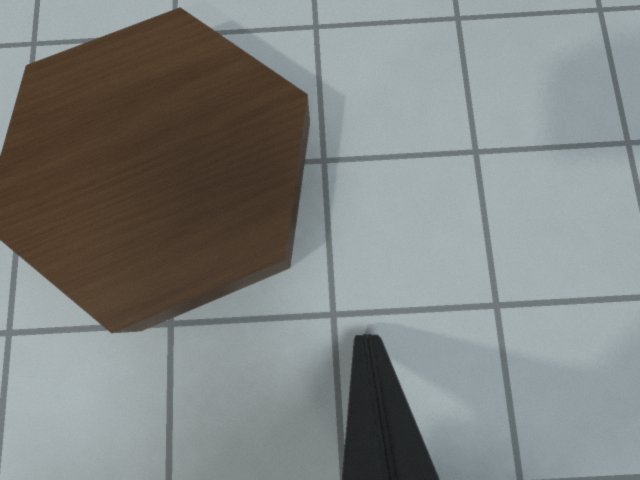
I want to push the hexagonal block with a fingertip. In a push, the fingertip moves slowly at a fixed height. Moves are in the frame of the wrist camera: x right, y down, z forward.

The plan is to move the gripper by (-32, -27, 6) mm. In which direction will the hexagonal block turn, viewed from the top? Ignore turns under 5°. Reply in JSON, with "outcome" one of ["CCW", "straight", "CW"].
{"outcome": "straight"}
